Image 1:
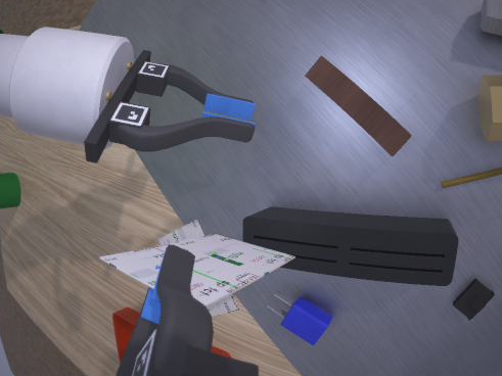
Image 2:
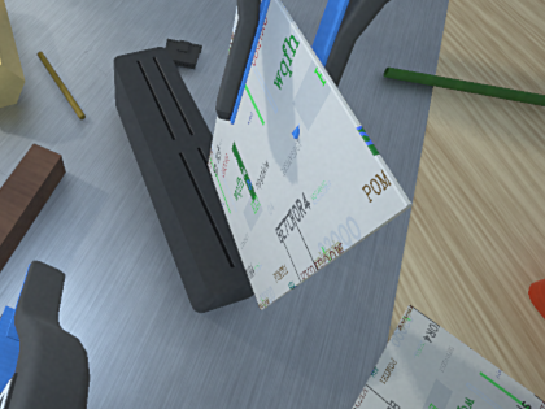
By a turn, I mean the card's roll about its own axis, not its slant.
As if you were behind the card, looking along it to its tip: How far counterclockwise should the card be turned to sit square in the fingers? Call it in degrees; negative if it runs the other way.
-29

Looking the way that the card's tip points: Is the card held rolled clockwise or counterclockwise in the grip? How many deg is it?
counterclockwise, 29°
